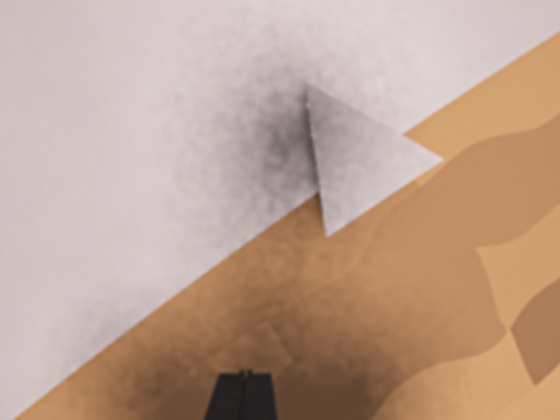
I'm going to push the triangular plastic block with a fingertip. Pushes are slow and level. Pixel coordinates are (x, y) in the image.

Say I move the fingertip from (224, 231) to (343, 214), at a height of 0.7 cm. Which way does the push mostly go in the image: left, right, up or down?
right

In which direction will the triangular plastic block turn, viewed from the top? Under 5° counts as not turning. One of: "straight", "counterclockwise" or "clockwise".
counterclockwise
